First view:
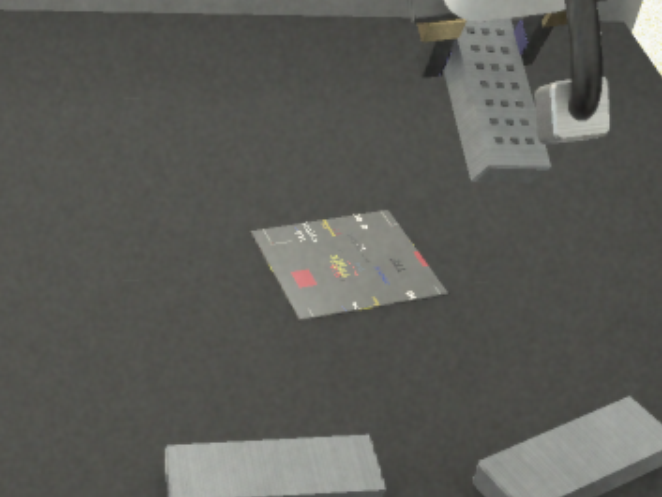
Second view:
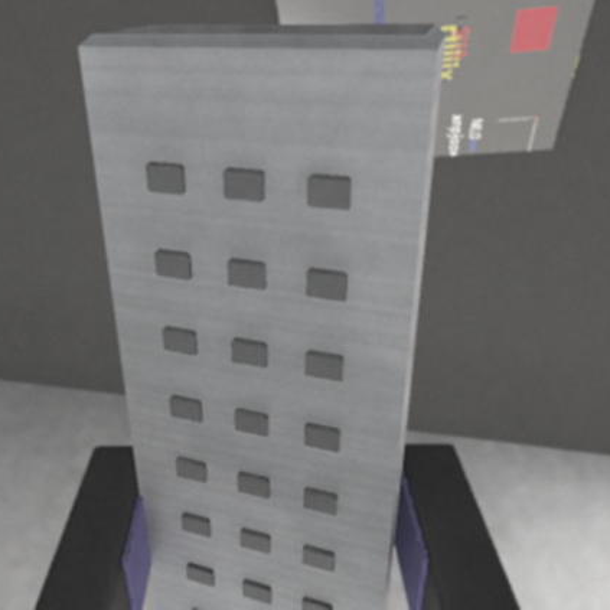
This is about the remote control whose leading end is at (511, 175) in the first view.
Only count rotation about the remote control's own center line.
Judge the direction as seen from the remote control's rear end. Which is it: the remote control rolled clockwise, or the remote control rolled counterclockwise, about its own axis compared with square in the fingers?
Counterclockwise
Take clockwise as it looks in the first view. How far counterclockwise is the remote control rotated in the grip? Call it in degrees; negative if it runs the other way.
-18
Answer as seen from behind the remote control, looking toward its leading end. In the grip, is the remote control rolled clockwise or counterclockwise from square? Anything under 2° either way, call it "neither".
Counterclockwise
